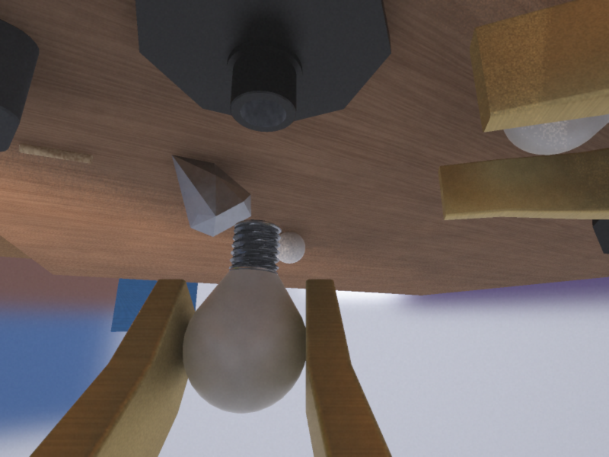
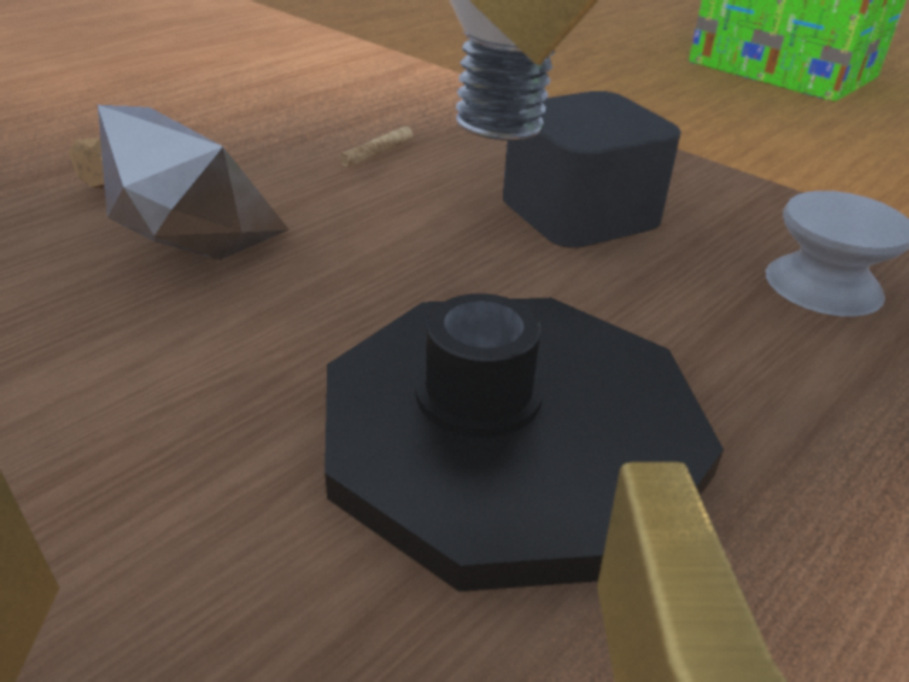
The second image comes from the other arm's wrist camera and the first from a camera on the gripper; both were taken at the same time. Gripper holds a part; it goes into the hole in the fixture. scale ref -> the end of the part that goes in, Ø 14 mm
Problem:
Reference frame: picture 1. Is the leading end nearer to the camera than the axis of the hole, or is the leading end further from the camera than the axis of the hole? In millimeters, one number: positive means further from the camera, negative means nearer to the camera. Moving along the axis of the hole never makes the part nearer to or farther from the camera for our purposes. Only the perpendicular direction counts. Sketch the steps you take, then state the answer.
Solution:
Picture 1: leading end at (258, 227), hole at (263, 114)
Picture 2: leading end at (498, 125), hole at (483, 323)
Let g be the gap along the axis, d the offset away from picture 1's camera, and s the offset to the right in picture 1
s ≈ -0.2 mm
In picture 1 it looks 31.3 mm out along the axis: 0.82 g + 0.58 d = 31.3
In picture 2 it looks 0.0 mm across the axis (right is positive): -0.94 d - 0.34 s = 0.0
Solving: g = 38.1 mm, d = 0.1 mm
So: 0.1
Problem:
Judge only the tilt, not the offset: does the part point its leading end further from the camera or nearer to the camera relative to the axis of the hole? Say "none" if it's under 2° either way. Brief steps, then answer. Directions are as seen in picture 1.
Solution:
If it were straight, the part would be seen about 74° from end-on
It's seen about 71° from end-on
Its rear end leans 74 - 71 = 3° nearer to the camera, so its leading end points further from the camera
So: Further
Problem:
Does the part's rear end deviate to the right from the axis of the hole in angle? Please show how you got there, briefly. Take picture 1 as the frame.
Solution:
Leading end at (258, 227)
30 mm back along its center line: (247, 335)
If it were straight, that would be at (253, 335)
The difference has a component of 5.6 px to the left
At about 3.83 px/mm, that's 5.6 / 3.83 = 1.5 mm
Its rear end leans asin(1.5 / 30) = 3° that way, so its leading end points to the right
So: No
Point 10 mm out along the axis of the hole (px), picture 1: (262, 141)
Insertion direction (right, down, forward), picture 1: [0.00, -0.96, 0.28]
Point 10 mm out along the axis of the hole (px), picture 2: (487, 278)
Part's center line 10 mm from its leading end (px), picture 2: (506, 60)
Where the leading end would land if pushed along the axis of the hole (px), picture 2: (483, 322)
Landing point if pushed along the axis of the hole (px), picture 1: (262, 114)
